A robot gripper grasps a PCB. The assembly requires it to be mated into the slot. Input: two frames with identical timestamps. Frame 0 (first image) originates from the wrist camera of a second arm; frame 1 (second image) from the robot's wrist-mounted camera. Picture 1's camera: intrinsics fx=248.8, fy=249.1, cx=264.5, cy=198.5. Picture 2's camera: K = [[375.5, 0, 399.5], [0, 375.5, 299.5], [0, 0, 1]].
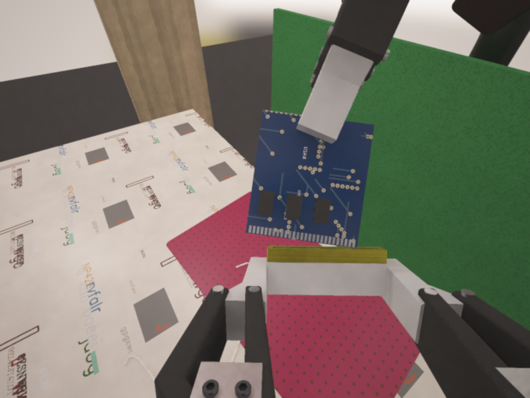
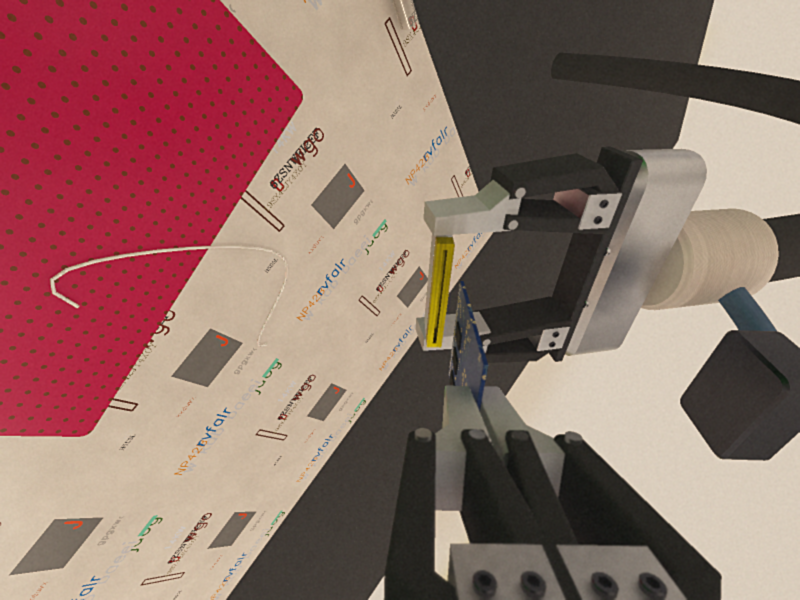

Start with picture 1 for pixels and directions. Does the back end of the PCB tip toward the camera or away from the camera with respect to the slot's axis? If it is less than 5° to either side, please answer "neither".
neither

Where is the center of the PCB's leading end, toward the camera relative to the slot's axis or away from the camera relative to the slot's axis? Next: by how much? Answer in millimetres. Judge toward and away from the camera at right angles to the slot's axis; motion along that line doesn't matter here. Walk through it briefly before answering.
Picture 1: leading end at [300, 240], slot at [325, 247]
Picture 2: leading end at [455, 331], slot at [439, 300]
Let g be the gap along the axis, d the offset away from picture 1's camera, and s the offset to the right in picture 1
s ≈ -12.5 mm
In picture 1 it looks 3.0 mm out along the axis: 0.98 g + 0.21 d + 0.01 s = 3.0
In picture 2 it looks 5.9 mm across the axis (right is positive): -0.93 d + 0.37 s = 5.9
Solving: g = 5.6 mm, d = -11.3 mm
=> Toward, 11.3 mm

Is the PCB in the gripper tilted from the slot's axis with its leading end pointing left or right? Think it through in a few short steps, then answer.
Leading end at [300, 240]
50 mm back along its center line: [314, 141]
If it were straight, that would be at [301, 139]
The difference has a component of 12.7 px right
At about 2.04 px/mm, that's 12.7 / 2.04 = 6.2 mm
Its back end leans asin(6.2 / 50) = 7° that way, so its leading end points left
=> Left

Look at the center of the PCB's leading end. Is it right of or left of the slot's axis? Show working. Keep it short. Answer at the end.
Leading end at [300, 240], slot at [325, 247]
Gap along the axis ≈ 5.6 mm
Pushed straight in, it lands at [300, 251]
Its miss has a component of 24.6 px left
Scale that way ≈ 1.97 px/mm
Offset = 24.6 / 1.97 = 12.5 mm
=> Left

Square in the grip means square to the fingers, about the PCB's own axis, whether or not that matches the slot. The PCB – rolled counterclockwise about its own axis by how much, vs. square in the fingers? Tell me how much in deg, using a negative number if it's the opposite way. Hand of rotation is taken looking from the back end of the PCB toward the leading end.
0

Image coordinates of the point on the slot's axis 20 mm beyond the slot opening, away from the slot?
[325, 210]

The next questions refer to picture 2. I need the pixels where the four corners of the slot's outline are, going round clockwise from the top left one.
[442, 250], [447, 250], [436, 342], [432, 342]

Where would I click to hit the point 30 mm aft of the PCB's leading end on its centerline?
[463, 369]

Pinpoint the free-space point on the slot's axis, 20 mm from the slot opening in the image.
[443, 327]

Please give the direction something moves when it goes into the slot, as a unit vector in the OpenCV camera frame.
[0.00, -0.59, 0.81]

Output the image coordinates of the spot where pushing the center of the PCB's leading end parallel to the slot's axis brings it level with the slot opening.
[454, 323]

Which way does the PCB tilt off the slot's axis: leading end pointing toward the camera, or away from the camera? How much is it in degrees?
Away, 8°

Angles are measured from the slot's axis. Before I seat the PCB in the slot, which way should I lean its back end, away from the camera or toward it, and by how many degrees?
Away from the camera, by 8 degrees.

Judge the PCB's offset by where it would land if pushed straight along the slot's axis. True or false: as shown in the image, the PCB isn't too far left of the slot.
True
